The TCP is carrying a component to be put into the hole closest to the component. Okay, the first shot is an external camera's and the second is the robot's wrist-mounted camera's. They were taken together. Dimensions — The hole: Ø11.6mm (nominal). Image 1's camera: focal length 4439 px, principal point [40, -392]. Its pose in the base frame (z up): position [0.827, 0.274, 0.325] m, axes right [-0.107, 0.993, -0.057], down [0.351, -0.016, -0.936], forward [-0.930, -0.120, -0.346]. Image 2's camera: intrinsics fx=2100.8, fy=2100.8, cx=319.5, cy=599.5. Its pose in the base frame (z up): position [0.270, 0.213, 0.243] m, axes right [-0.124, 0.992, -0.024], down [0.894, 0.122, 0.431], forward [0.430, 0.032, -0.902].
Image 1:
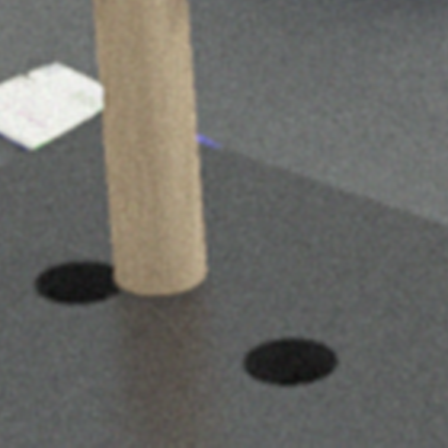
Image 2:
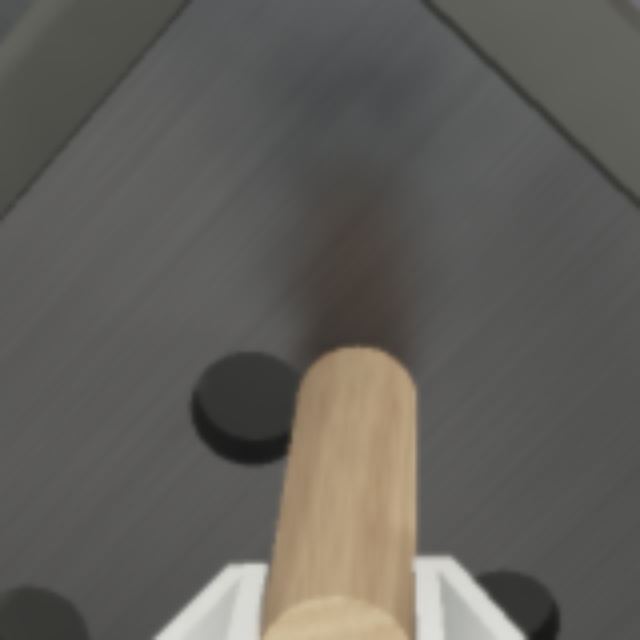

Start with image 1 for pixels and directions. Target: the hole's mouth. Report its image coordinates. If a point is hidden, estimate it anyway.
[79, 282]
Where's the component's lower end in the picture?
[160, 273]
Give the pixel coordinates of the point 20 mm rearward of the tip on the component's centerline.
[149, 128]
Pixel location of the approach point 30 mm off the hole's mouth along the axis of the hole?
[66, 66]
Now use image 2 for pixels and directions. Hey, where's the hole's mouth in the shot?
[251, 409]
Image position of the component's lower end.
[357, 403]
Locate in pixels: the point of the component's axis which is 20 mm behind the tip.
[351, 480]
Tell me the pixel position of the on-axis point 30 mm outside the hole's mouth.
[231, 536]
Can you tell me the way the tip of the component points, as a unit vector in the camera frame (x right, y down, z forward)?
[0.04, -0.42, 0.91]
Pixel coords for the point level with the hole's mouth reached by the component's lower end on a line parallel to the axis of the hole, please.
[357, 402]
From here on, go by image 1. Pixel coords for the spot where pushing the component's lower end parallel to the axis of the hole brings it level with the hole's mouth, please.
[160, 275]
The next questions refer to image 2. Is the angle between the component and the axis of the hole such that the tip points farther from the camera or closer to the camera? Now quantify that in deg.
1° farther
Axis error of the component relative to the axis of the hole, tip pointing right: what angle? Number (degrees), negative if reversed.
1
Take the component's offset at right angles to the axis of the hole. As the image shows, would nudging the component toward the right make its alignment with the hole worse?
Yes
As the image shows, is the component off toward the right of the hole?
Yes
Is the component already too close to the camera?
Yes
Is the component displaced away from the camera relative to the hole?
No
